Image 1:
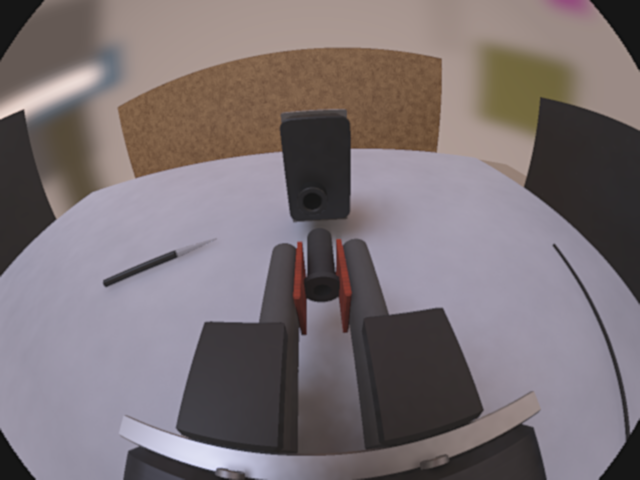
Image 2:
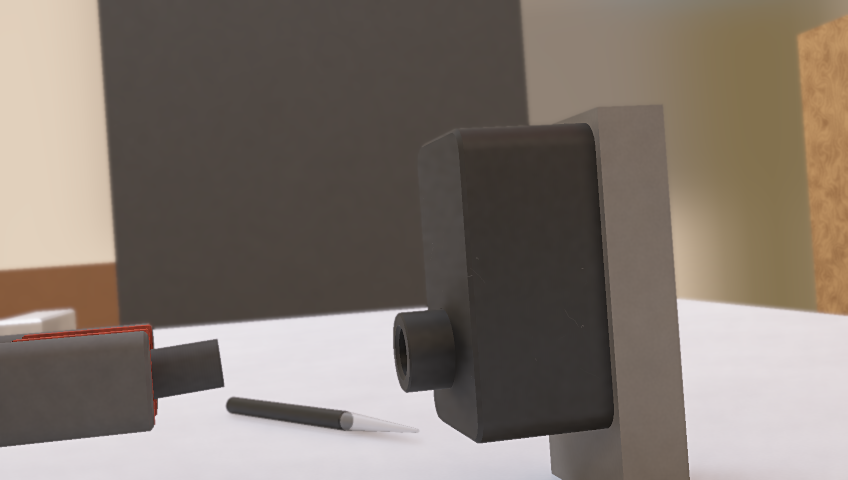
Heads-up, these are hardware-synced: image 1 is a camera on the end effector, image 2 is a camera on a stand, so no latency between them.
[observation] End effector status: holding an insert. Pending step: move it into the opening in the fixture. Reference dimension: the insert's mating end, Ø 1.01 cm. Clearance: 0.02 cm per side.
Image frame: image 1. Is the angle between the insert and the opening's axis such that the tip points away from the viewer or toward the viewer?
Toward
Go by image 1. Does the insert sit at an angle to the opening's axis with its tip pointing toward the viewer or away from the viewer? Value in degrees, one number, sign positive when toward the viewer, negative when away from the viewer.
4.3
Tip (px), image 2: [221, 362]
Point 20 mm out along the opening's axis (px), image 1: [312, 219]
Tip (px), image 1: [319, 237]
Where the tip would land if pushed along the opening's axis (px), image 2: [402, 345]
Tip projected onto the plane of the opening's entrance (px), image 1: [316, 199]
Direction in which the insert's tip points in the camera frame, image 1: [-0.03, -0.65, 0.76]
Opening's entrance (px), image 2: [400, 352]
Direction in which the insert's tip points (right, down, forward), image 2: [0.96, -0.14, 0.22]
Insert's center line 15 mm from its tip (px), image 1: [320, 263]
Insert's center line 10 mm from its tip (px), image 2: [171, 371]
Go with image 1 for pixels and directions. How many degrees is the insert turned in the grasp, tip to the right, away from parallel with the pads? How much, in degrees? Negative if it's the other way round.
0.3
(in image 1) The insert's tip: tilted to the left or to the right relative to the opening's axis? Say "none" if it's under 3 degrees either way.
none
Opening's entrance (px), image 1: [312, 202]
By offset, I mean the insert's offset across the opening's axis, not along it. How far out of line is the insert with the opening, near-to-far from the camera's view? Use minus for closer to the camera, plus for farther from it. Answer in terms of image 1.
-1.8 mm
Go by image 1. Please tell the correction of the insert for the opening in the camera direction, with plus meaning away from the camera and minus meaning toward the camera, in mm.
+1.8 mm
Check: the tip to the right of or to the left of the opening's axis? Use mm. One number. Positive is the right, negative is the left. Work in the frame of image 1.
2.6
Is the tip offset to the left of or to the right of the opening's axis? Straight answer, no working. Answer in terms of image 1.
Right
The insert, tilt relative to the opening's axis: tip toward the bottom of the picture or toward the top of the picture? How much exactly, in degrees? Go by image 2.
4.2 degrees up
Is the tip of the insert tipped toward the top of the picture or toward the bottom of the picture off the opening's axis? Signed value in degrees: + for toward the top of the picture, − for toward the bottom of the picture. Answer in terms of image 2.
4.2
